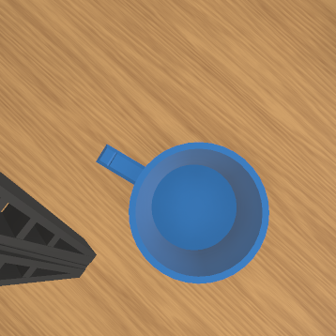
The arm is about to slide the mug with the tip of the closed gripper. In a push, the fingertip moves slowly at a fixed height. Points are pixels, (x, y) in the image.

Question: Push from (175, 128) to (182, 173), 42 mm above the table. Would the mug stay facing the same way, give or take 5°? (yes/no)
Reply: yes
